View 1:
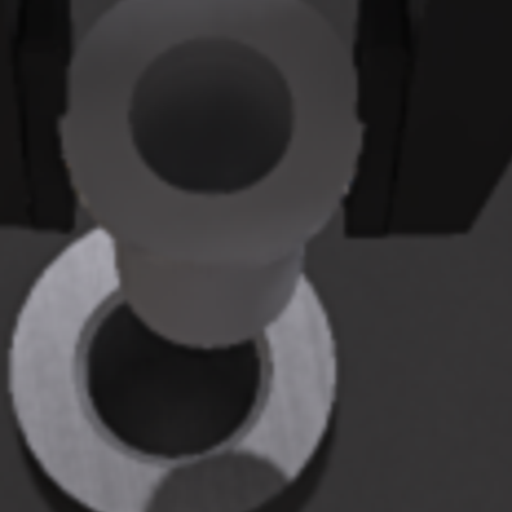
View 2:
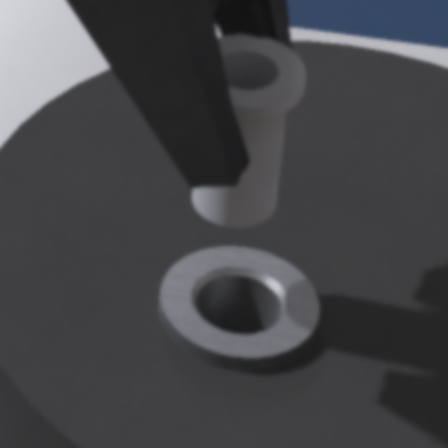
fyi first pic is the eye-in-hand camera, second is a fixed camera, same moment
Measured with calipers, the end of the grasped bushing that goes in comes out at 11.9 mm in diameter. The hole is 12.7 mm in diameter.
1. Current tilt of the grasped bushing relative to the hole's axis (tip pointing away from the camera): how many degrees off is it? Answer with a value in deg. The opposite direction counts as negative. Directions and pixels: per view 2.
1
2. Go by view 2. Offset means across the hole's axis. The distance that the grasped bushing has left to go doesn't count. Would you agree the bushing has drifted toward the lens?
No
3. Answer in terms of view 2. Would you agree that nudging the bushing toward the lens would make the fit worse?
No
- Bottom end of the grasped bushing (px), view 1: (208, 257)
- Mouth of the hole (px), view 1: (173, 369)
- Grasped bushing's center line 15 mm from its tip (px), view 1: (210, 172)
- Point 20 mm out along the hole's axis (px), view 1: (174, 293)
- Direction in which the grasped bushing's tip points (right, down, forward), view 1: [0.01, 0.14, 0.99]
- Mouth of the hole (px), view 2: (239, 300)
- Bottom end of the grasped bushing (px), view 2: (234, 199)
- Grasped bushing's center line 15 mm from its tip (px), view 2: (241, 118)
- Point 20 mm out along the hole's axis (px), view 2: (255, 197)
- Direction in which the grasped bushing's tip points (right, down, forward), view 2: [0.00, 0.79, 0.61]
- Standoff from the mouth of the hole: 17 mm
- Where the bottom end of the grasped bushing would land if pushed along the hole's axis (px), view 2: (222, 284)
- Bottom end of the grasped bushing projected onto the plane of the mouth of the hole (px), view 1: (203, 324)
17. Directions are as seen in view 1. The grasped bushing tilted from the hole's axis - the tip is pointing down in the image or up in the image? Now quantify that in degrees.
2 degrees down
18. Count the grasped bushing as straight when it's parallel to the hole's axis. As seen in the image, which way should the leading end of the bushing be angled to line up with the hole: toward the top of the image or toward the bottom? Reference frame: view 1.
top
